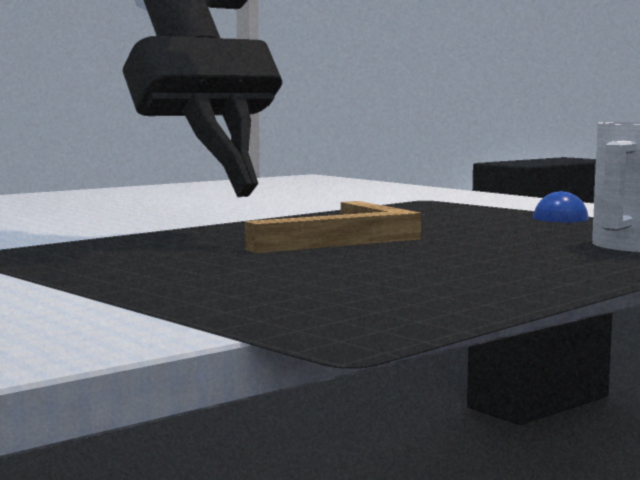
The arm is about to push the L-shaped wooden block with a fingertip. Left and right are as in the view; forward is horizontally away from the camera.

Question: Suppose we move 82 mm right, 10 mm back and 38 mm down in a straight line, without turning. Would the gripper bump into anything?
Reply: Yes
